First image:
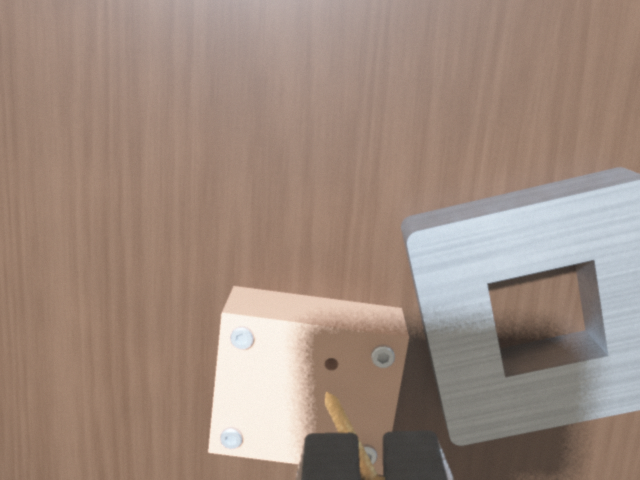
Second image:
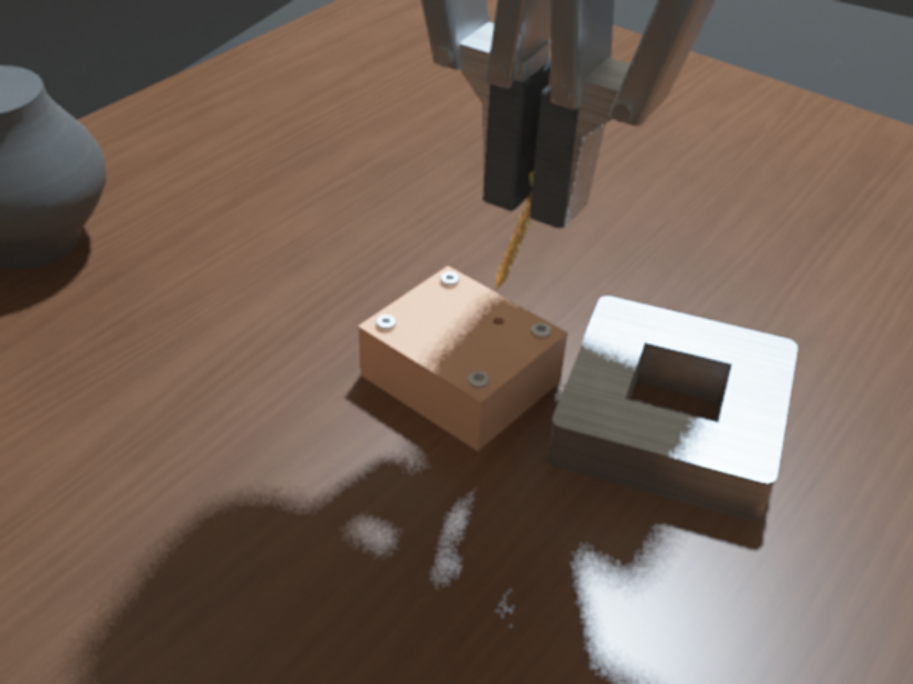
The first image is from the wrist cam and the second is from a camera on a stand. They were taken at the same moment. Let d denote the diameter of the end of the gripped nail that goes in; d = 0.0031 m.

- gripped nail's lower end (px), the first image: (326, 392)
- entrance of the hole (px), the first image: (331, 364)
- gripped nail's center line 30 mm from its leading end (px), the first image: (363, 465)
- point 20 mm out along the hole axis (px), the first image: (330, 406)
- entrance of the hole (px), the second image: (498, 321)
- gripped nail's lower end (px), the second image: (496, 289)
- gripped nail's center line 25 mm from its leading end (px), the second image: (523, 223)
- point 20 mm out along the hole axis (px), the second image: (503, 265)
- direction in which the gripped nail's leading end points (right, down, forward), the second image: [-0.26, 0.66, 0.71]
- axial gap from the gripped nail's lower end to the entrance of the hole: 12.0 mm
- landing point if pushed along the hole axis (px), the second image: (493, 322)
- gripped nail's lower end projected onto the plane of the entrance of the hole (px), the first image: (327, 368)

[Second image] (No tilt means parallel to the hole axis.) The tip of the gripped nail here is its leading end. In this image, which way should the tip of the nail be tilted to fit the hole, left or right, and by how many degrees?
Right, 13 degrees

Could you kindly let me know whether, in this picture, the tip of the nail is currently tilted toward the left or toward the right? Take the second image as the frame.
The tip is tilted toward the left.

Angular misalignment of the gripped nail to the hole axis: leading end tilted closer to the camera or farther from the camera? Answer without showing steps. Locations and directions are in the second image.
farther

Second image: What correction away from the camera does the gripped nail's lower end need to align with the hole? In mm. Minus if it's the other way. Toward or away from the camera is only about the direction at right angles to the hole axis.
0.5

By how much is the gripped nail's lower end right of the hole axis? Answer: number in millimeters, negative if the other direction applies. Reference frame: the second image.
-1.3
